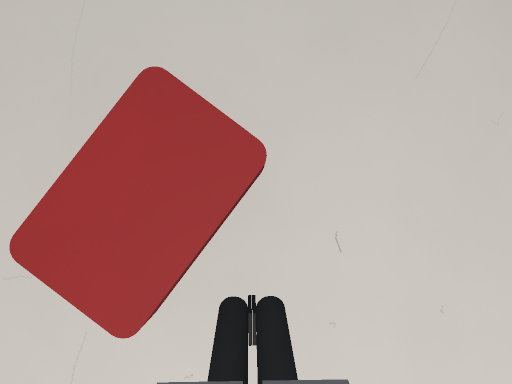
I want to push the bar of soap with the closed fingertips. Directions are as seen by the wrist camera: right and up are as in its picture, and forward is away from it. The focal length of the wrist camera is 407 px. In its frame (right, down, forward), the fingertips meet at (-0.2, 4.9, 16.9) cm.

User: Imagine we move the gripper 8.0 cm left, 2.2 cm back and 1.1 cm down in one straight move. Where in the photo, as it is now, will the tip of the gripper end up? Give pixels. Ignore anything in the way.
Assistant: (30, 356)

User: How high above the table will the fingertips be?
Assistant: 3.1 cm

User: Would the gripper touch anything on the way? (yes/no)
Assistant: yes

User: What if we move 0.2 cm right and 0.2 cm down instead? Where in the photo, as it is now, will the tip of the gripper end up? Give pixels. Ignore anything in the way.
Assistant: (257, 314)
